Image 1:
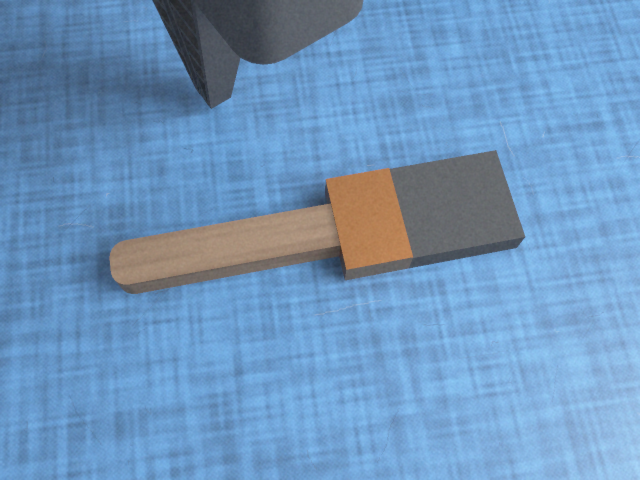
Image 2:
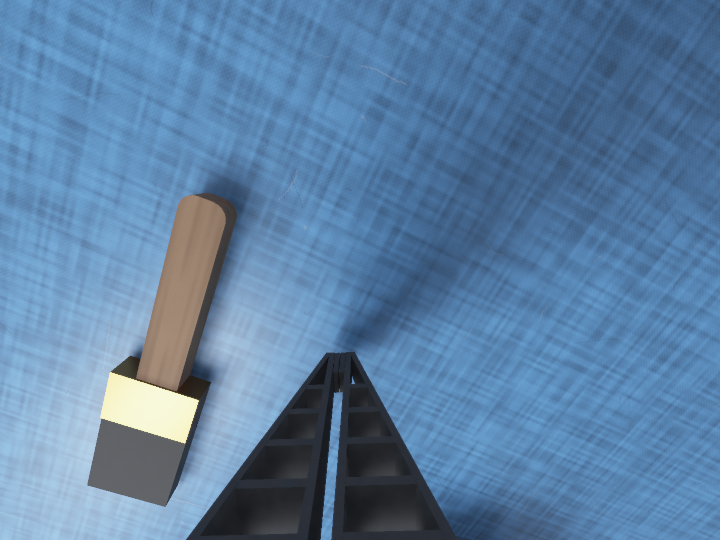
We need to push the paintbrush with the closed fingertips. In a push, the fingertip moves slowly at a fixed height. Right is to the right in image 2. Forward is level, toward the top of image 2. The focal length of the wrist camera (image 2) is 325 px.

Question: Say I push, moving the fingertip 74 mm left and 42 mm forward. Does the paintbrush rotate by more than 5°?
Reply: Yes

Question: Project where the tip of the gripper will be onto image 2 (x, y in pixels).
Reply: (159, 273)

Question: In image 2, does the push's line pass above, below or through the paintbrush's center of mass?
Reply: Above it

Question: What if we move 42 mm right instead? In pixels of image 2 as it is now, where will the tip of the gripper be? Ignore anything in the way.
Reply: (434, 361)
